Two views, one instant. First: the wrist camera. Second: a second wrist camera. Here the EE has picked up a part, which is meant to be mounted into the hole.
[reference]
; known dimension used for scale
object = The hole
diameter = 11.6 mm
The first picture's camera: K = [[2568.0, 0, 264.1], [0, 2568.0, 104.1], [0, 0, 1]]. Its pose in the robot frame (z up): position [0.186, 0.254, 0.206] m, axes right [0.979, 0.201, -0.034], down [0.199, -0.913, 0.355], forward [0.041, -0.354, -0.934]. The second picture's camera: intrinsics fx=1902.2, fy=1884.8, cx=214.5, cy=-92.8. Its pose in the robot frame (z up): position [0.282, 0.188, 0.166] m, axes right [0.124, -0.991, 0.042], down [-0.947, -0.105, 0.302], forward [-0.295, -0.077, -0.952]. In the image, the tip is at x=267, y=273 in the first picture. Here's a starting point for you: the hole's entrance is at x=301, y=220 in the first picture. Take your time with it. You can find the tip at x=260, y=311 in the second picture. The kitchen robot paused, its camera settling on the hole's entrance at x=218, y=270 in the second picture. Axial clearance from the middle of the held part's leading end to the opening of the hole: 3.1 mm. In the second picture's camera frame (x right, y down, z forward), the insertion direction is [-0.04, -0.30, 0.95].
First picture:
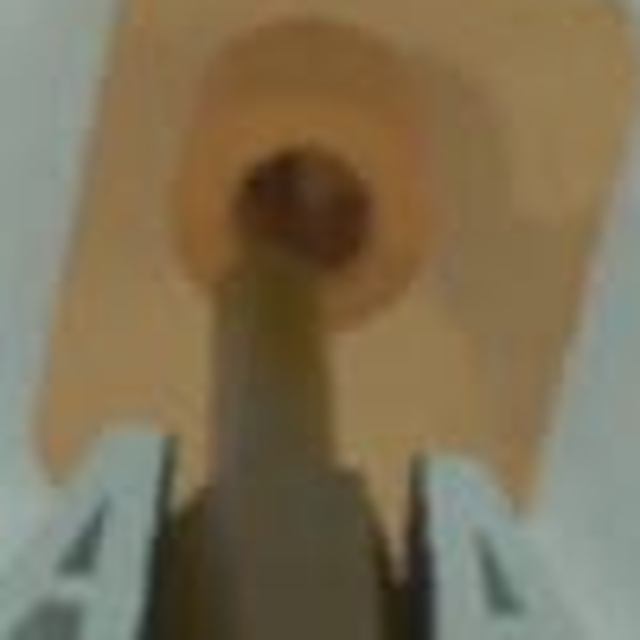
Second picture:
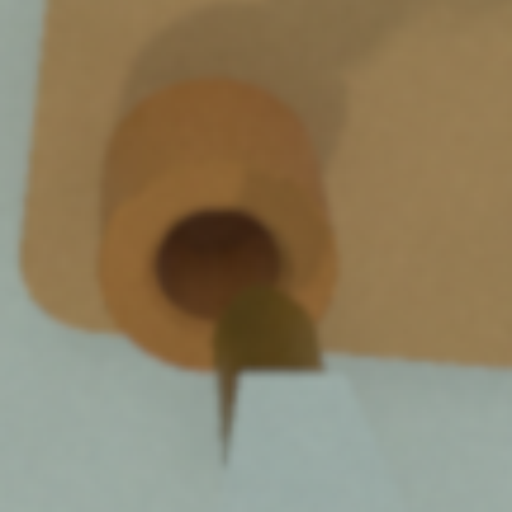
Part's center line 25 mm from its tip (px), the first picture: x=273, y=419
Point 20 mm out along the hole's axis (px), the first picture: x=296, y=326
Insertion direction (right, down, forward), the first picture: [0.03, -0.35, 0.93]
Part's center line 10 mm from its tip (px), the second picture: x=268, y=364
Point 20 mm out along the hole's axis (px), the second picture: x=229, y=390
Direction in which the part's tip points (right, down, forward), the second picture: [-0.05, -0.25, 0.97]
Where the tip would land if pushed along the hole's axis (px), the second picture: x=258, y=293
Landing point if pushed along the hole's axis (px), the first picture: x=268, y=257
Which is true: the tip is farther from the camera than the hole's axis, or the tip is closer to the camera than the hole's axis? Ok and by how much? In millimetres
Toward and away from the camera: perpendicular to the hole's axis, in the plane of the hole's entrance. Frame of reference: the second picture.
2.8 mm farther
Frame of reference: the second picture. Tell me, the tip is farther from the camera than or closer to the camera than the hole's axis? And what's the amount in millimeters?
2.8 mm farther
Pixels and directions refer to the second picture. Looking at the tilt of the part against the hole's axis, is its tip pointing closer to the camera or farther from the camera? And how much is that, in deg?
3° farther
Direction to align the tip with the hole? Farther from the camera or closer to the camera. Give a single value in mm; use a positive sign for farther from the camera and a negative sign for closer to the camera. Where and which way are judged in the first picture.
-3.5
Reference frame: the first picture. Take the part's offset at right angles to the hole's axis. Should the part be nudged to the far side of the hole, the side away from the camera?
No
